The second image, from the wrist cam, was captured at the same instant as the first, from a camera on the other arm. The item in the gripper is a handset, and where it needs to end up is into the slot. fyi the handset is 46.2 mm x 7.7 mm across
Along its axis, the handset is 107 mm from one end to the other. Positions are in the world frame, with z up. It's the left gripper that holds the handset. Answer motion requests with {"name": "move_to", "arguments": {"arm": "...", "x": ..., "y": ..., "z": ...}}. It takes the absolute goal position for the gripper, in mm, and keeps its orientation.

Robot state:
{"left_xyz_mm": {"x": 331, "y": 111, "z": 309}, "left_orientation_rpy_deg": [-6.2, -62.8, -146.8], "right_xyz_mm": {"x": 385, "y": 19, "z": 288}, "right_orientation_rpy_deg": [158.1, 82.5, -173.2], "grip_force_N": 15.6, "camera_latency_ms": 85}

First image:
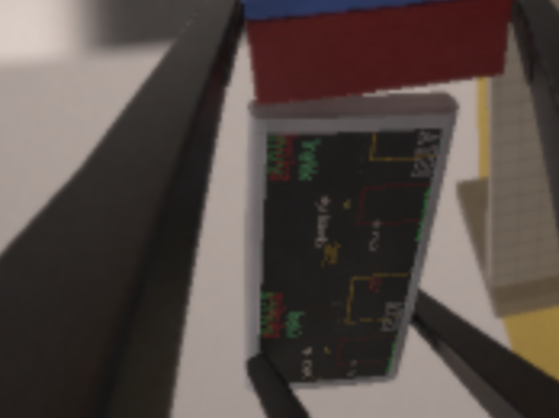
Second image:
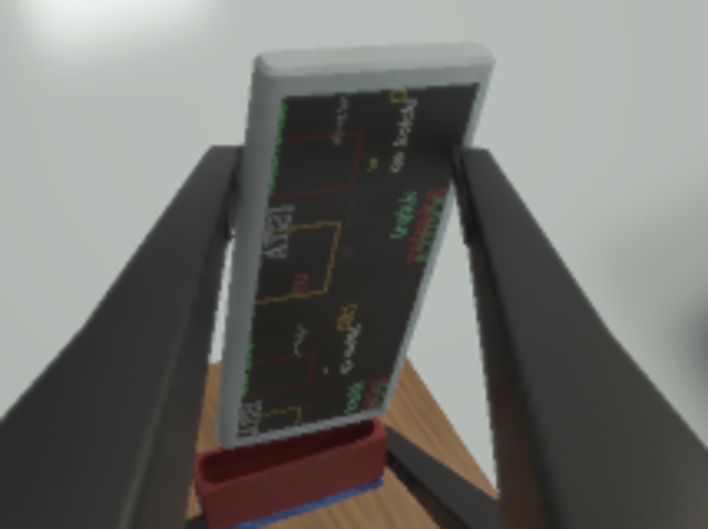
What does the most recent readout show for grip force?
15.6 N
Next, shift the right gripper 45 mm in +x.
{"name": "move_to", "arguments": {"arm": "right", "x": 430, "y": 19, "z": 288}}
